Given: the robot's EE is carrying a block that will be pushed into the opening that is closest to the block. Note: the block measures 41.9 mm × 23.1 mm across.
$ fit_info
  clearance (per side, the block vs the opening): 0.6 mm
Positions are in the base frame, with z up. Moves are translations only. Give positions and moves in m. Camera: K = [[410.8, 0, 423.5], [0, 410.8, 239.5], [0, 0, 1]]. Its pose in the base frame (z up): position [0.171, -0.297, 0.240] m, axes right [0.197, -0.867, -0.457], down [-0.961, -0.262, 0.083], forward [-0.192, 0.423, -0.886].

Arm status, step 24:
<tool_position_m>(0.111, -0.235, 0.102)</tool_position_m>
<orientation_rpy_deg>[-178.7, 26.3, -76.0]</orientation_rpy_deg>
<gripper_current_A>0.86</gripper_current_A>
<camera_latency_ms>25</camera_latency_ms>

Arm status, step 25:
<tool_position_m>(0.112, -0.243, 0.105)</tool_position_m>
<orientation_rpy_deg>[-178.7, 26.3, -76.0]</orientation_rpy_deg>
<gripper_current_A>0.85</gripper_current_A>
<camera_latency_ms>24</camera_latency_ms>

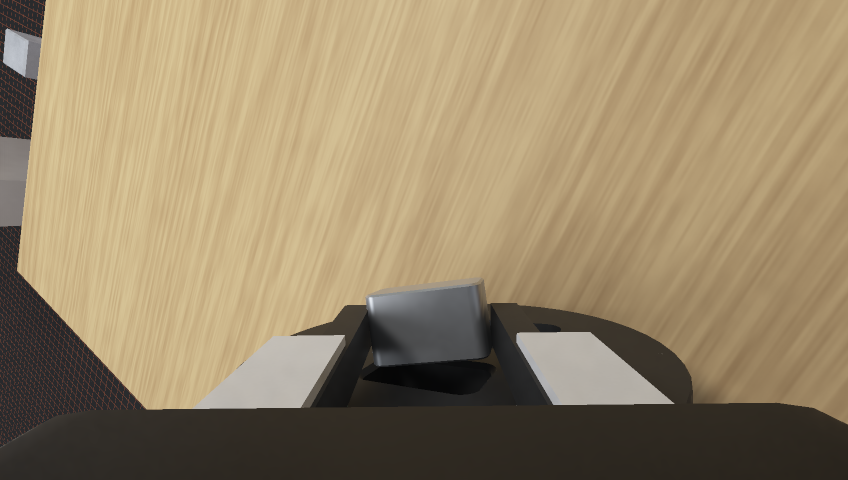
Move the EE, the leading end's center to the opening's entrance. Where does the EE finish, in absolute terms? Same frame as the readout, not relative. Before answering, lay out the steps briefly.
Now at (0.112, -0.243, 0.105)
Move by (-0.004, 0.000, 0.006)
x: 0.112 - 0.004 = 0.108
y: -0.243 + 0.000 = -0.243
z: 0.105 + 0.006 = 0.111
Final answer: (0.108, -0.243, 0.111)

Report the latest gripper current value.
0.85 A

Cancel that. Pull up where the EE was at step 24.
(0.111, -0.235, 0.102)
